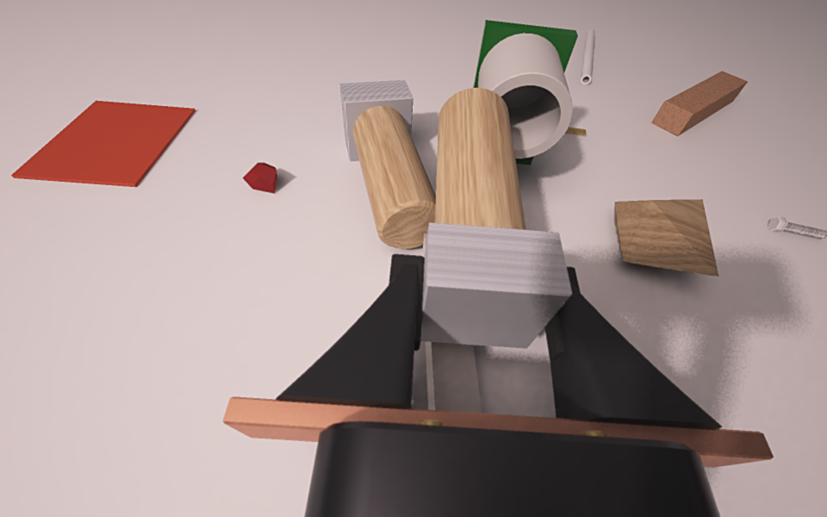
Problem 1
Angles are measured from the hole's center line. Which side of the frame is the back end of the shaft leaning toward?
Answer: Right
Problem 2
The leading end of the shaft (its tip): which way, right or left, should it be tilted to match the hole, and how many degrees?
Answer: Right, 3°
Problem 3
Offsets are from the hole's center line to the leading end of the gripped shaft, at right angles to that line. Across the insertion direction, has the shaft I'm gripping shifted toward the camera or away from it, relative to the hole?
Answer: It has shifted toward the camera.
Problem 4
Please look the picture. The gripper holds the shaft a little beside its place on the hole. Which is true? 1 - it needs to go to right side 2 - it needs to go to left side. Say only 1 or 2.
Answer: 1
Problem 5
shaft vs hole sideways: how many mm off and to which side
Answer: 22.7 mm, left
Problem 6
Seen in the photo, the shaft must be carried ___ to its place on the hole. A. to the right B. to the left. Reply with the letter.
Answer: A
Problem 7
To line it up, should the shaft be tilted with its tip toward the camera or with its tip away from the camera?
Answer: Tilt it 5° with its tip away from the camera.
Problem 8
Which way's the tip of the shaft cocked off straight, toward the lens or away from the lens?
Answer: Toward
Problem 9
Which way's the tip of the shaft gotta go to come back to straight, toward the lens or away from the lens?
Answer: Away
